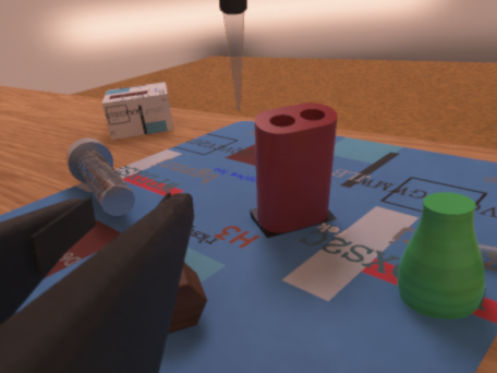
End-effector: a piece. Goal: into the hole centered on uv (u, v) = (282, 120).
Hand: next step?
Tilt the piece's tail end 2 deg further from the camera, pivoting on its tip. Move the piece 19.8 mm to the right and 6.7 mm further from the camera. Then guide it straight in.
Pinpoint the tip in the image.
[238, 110]
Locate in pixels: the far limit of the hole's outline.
[281, 114]
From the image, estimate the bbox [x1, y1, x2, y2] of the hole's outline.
[269, 114, 295, 126]
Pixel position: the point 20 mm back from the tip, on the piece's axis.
[236, 66]
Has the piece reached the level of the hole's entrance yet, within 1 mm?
no
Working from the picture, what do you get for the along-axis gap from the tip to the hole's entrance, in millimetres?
9.1
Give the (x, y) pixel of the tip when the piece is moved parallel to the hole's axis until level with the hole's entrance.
[239, 128]
